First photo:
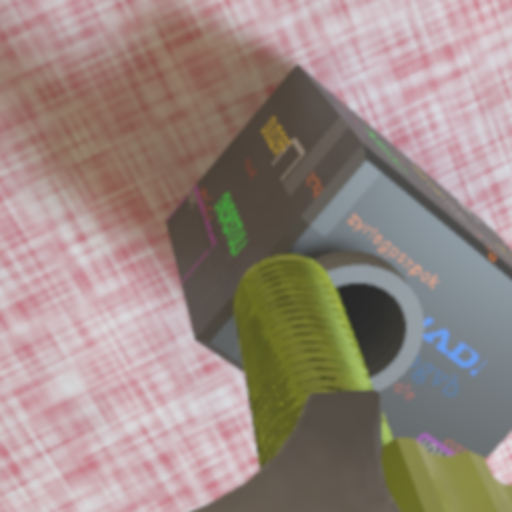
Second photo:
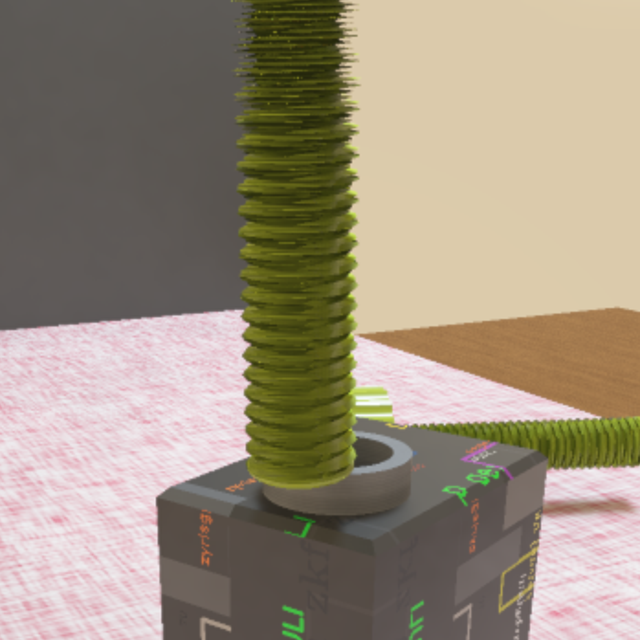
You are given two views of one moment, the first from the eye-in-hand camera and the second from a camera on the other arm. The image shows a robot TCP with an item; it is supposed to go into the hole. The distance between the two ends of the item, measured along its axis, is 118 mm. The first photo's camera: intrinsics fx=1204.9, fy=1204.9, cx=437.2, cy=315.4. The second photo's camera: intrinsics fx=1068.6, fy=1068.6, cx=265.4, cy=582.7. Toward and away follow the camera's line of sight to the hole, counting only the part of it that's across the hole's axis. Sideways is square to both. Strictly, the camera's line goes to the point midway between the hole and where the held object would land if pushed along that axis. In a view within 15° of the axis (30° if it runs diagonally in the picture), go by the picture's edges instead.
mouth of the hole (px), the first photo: (353, 333)
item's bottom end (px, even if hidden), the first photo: (285, 301)
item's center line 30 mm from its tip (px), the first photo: (302, 367)
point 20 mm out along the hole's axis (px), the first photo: (377, 379)
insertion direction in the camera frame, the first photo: [-0.28, -0.40, 0.87]
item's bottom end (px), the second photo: (300, 469)
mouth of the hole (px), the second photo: (337, 451)
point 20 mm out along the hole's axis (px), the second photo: (340, 346)
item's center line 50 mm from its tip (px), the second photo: (297, 174)
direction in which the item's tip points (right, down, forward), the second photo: [0.03, 0.88, 0.47]
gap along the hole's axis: 0.8 mm
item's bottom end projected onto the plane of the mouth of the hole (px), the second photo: (300, 473)
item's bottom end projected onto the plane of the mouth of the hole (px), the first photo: (284, 299)
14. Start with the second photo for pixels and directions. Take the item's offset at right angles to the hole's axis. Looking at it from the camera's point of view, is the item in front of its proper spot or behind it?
front
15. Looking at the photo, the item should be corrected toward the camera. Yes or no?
No
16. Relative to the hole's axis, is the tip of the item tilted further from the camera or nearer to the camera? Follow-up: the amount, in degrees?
further, 4.2°
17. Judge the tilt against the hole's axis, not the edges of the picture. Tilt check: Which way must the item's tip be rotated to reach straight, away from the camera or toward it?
The tip must be rotated 4.2° toward the camera.
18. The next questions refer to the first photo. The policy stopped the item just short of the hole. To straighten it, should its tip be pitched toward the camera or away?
Its tip should be pitched toward the camera.
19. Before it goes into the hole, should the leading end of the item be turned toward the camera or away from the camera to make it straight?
toward
